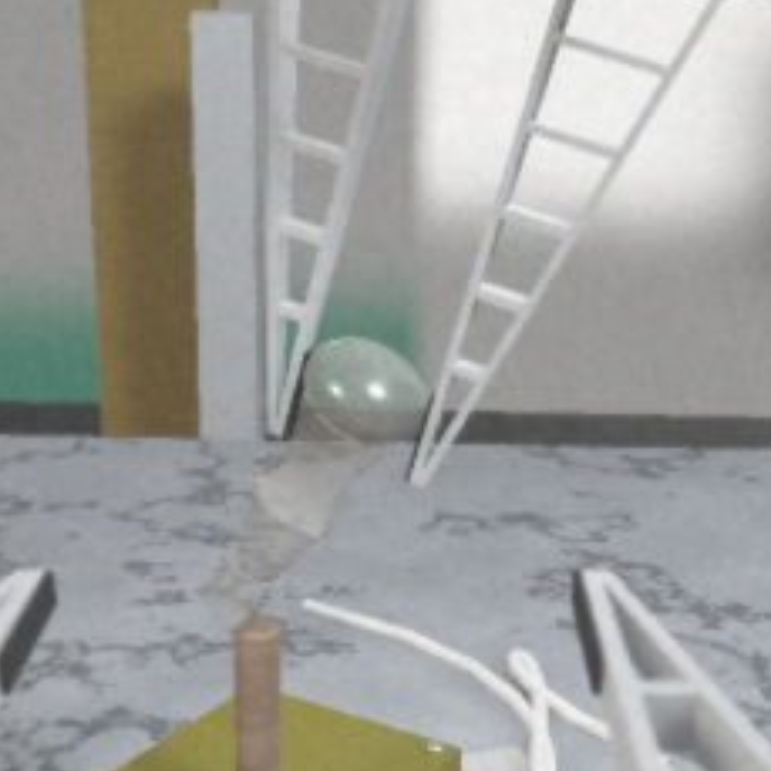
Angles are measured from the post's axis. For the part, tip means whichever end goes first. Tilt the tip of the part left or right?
Right
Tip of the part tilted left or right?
Left
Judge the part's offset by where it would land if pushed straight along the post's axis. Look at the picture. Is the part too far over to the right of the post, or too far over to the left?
left
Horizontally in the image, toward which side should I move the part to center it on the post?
The right.
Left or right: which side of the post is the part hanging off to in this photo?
left
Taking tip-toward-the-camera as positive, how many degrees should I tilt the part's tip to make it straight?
13 degrees
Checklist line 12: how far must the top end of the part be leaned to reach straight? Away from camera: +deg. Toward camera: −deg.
13°
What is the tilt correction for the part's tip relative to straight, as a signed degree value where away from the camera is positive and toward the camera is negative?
-13°
